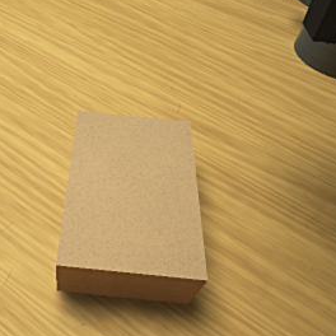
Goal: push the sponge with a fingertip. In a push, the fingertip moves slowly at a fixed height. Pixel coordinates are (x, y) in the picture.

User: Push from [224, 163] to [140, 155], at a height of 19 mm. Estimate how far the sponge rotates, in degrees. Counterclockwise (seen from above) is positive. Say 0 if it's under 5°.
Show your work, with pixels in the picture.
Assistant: In the picture, it goes mostly left.
The center of mass is at [128, 199]. Projected to the push's height, it's at [130, 193].
The push's line passes above the center of mass.
Pushing left, above the center of mass, turns it counterclockwise.
Answer: 27
